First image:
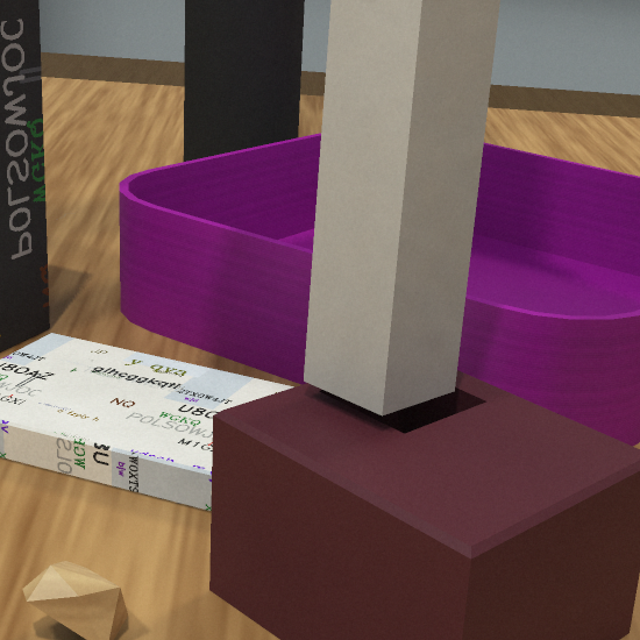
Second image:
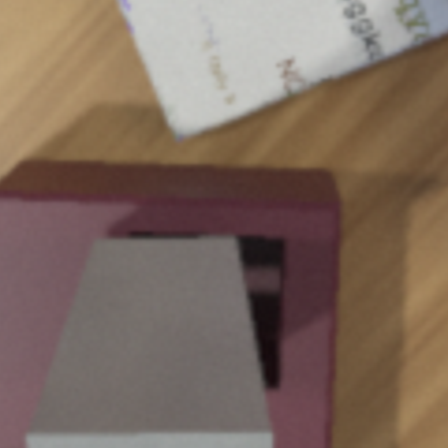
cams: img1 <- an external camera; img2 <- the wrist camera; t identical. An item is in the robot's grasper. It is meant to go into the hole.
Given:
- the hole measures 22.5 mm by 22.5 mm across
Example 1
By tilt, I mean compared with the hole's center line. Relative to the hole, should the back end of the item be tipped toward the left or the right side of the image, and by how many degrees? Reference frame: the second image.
Toward the left side, 3 degrees
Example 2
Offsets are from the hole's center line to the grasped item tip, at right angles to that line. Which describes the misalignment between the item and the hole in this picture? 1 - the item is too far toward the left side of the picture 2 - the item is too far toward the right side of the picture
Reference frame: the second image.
1
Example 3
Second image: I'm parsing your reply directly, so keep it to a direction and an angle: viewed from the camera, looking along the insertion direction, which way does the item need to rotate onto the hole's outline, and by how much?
clockwise 2°
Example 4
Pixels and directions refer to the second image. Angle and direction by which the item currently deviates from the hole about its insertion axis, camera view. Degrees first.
2° counterclockwise
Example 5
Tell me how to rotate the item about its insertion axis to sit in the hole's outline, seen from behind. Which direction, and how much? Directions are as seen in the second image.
Clockwise, 2 degrees
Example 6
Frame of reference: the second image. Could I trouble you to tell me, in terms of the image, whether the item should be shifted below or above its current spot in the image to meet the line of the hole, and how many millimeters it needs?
Below, 1.3 mm
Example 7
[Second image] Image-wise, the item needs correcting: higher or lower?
Lower
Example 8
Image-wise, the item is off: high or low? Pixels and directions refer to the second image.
High
